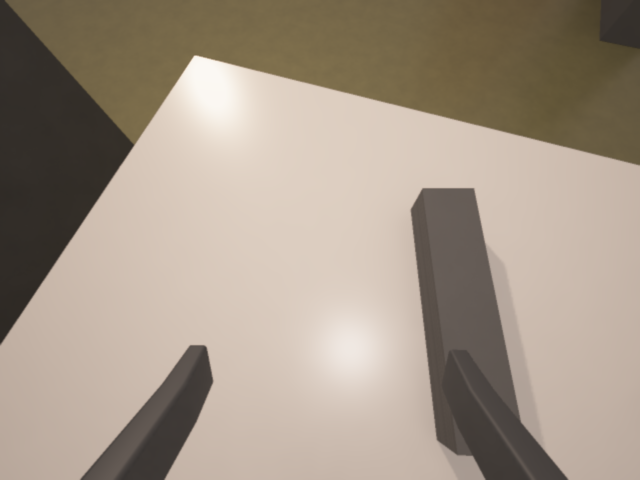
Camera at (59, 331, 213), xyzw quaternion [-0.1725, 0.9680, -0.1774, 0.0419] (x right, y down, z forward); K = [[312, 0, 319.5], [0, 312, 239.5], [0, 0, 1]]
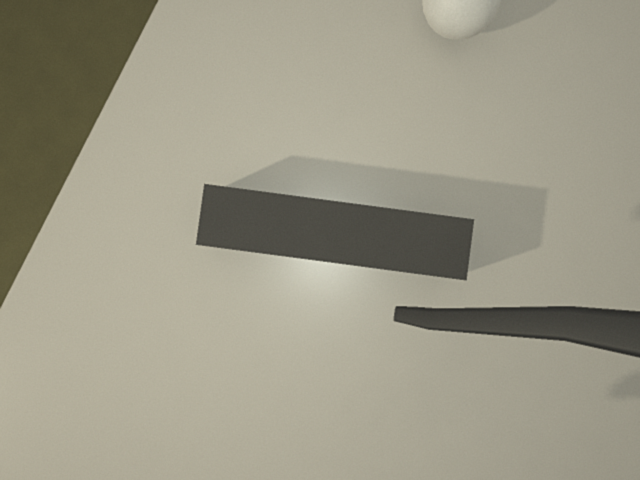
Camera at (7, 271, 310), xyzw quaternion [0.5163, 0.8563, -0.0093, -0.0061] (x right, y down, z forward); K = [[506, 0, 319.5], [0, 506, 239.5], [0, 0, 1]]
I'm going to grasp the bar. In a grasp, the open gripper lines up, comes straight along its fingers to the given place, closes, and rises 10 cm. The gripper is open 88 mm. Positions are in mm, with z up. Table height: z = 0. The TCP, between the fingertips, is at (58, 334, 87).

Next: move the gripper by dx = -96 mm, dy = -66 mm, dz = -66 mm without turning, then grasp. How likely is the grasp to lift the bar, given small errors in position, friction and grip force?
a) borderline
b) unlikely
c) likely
b

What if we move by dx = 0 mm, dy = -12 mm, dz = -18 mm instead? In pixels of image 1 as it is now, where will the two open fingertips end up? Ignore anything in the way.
(237, 336) and (436, 340)

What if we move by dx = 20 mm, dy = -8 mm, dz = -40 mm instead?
(211, 332) and (382, 335)
